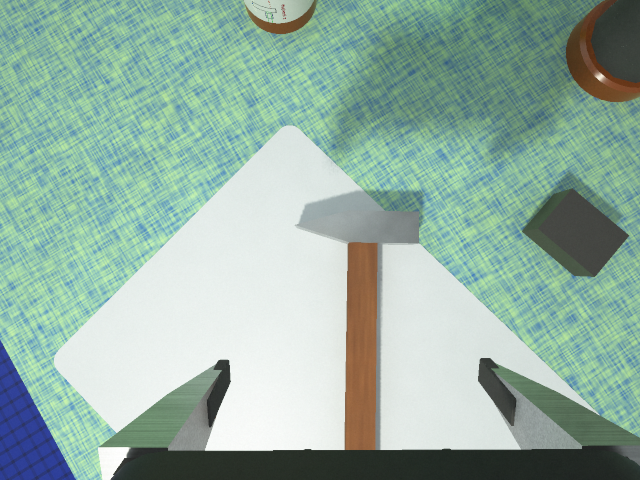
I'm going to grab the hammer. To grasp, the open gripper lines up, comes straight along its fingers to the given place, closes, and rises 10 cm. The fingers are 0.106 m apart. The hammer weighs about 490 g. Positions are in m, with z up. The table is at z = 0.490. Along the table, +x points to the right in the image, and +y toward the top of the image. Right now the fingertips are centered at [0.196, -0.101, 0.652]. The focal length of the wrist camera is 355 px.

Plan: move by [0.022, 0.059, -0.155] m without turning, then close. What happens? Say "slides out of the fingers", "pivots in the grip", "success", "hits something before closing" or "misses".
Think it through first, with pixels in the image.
Open fingertips: [302, 249] and [424, 248]
Their height above the table: 0.007 m
Way in: clear.
The fingers overlap it by 0.014 m from their tips.
Width at the pads: 0.057 m
Once gripped, the pads press on it head-on.
Weight: about 490 g
Center of mass: [366, 242]
The pads can hold that.
Answer: success

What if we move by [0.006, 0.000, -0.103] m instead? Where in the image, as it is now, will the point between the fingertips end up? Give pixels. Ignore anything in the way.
[349, 327]

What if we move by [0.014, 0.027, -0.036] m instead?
[373, 298]

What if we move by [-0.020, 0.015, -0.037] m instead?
[310, 321]

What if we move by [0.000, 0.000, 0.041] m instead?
[365, 409]
